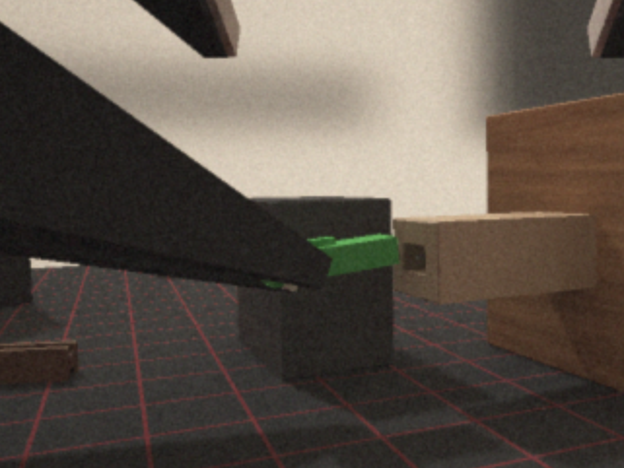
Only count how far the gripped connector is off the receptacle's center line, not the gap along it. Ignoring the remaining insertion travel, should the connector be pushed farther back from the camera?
No.
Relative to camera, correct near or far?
Near
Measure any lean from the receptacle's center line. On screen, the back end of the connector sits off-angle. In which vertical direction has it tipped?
Down
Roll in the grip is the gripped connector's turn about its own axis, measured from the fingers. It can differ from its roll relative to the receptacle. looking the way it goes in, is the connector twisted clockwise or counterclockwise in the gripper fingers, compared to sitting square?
clockwise
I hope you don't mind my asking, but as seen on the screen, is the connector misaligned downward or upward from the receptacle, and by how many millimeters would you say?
Upward, 2.4 mm
